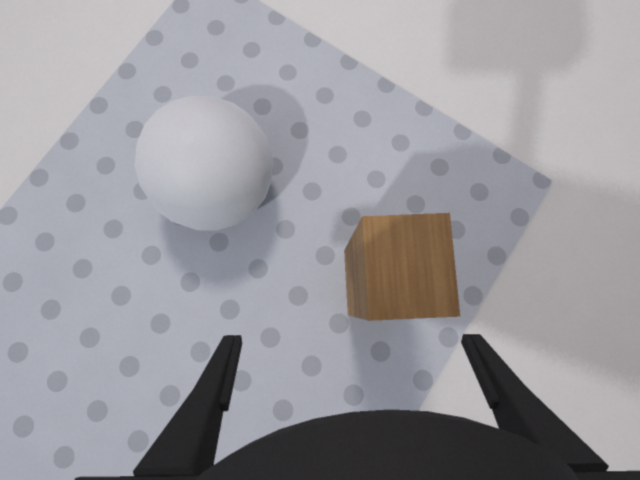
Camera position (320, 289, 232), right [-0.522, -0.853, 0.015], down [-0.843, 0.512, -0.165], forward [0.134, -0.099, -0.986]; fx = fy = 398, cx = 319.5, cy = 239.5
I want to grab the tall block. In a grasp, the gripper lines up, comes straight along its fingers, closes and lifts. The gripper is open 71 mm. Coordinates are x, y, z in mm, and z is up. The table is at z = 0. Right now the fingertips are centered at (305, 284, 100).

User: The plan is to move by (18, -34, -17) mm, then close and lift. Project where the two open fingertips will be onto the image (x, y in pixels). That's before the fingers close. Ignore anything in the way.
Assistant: (305, 244) and (491, 243)

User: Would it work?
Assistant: Yes.
